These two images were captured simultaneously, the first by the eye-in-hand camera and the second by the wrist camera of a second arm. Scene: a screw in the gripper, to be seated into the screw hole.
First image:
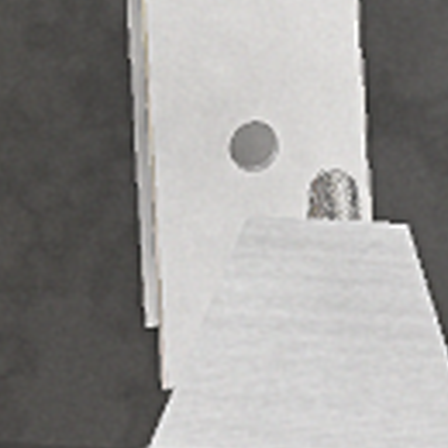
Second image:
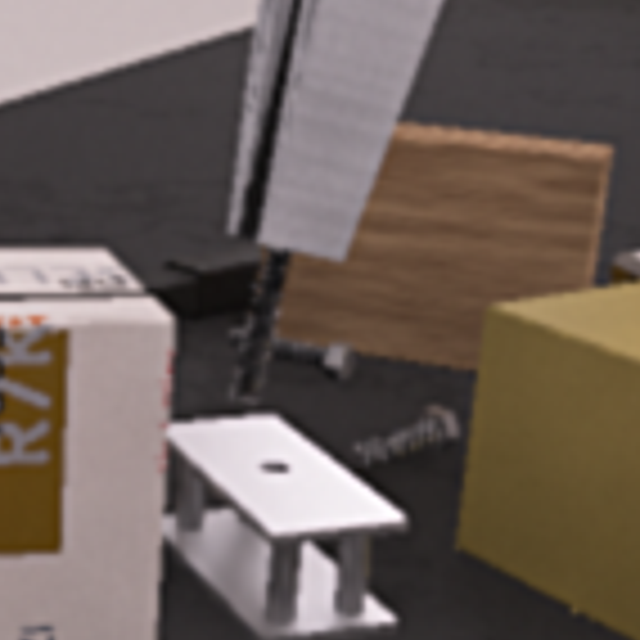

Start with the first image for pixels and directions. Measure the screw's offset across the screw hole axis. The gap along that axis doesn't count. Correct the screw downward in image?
No

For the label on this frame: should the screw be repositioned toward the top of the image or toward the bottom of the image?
Top

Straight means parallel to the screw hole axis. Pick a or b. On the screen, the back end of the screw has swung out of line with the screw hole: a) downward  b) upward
a

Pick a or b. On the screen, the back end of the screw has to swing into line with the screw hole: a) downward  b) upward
b

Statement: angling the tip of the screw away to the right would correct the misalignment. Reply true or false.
false

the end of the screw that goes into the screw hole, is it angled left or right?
right

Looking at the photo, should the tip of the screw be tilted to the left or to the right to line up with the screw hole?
To the left.

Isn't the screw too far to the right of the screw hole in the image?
Yes

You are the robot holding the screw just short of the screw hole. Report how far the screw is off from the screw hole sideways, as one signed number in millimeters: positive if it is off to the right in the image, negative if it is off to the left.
+5.9 mm

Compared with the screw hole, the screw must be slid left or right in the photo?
Left
